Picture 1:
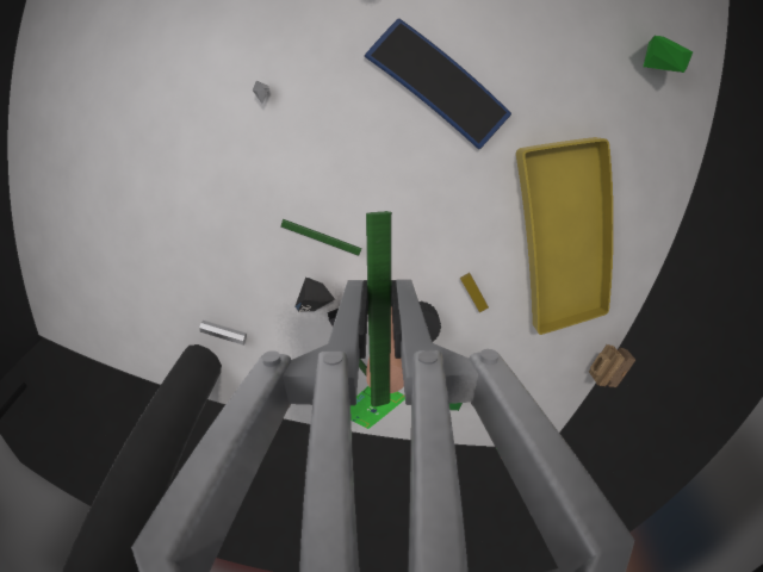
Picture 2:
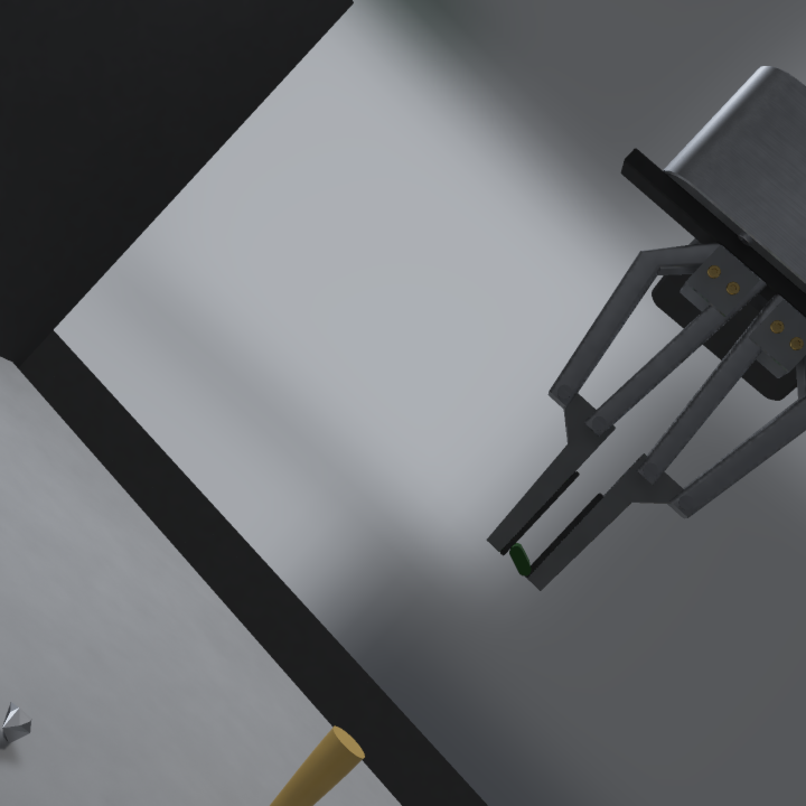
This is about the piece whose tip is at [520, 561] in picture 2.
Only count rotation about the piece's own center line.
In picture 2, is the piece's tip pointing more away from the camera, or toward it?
toward
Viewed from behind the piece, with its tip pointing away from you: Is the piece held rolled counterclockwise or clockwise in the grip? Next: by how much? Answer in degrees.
counterclockwise, 20°
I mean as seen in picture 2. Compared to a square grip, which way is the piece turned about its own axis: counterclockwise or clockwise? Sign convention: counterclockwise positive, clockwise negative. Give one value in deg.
-20
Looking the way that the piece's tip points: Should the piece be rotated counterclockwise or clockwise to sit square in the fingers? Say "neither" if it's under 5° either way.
clockwise
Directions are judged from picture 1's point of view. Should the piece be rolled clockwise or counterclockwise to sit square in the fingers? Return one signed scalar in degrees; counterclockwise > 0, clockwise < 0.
-20
